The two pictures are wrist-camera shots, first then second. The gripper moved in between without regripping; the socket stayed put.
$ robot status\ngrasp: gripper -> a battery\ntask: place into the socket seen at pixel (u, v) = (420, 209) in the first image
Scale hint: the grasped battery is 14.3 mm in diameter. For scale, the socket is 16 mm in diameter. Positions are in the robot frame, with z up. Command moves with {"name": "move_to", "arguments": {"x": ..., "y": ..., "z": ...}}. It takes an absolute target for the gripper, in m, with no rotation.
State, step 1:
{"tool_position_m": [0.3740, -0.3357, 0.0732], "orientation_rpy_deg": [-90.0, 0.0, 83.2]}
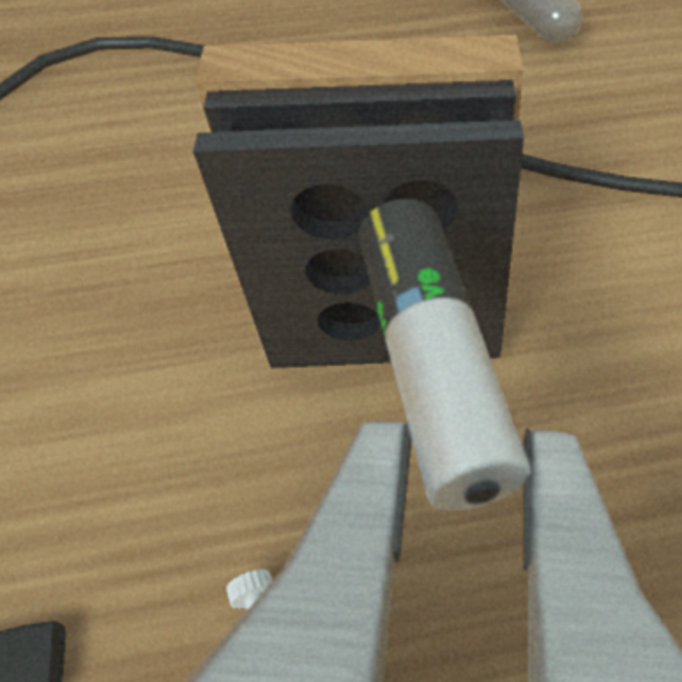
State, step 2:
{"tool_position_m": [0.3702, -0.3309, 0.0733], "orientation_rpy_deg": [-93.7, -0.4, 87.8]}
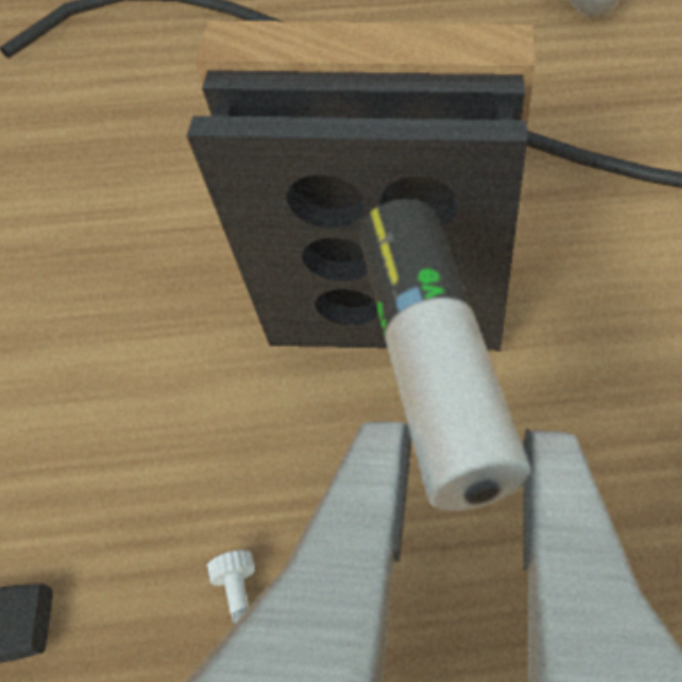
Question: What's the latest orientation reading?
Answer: [-93.7, -0.4, 87.8]
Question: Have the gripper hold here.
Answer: {"name": "move_to", "arguments": {"x": 0.3702, "y": -0.3309, "z": 0.0733}}
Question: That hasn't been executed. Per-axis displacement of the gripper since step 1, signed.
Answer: [-0.0038, 0.0048, 0.0001]
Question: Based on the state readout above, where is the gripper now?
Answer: [0.3702, -0.3309, 0.0733]
